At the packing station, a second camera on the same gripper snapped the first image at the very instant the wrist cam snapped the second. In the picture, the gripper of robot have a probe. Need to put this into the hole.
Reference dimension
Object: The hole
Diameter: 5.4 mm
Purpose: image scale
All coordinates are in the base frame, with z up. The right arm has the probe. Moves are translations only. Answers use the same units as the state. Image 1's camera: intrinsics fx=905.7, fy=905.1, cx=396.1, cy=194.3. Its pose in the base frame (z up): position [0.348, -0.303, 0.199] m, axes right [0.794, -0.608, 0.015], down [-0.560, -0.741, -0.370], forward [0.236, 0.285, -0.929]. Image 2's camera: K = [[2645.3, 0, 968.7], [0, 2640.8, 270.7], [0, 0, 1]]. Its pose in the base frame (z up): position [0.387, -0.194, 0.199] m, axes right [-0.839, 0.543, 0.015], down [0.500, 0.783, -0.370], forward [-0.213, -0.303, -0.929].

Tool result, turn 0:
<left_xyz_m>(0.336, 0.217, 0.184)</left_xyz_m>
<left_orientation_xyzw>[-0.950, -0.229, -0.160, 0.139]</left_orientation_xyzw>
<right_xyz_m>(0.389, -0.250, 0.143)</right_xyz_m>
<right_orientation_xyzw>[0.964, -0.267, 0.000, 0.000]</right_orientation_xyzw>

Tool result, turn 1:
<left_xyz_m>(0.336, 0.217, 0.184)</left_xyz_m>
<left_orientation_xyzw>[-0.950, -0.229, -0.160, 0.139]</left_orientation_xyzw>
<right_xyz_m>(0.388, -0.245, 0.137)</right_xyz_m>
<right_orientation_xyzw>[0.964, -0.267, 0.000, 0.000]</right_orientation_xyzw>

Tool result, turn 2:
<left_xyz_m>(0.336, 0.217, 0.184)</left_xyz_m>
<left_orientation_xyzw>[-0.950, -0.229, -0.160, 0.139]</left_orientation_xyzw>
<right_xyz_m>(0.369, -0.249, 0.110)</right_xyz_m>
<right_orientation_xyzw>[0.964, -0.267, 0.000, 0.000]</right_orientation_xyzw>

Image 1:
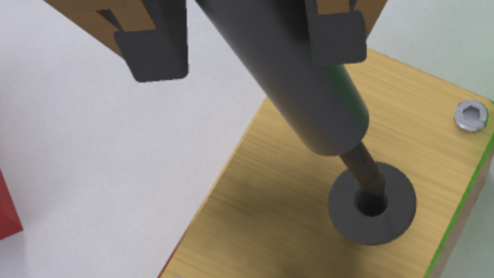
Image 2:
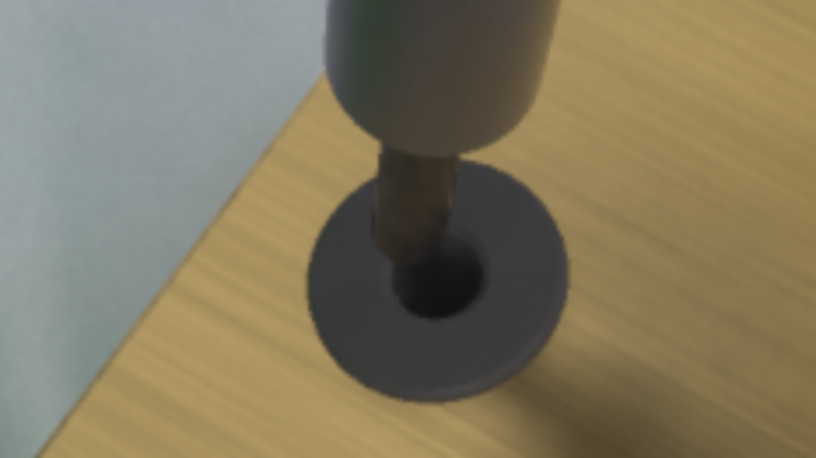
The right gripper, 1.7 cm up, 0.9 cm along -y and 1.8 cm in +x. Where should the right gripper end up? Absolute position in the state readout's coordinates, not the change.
(0.387, -0.258, 0.127)
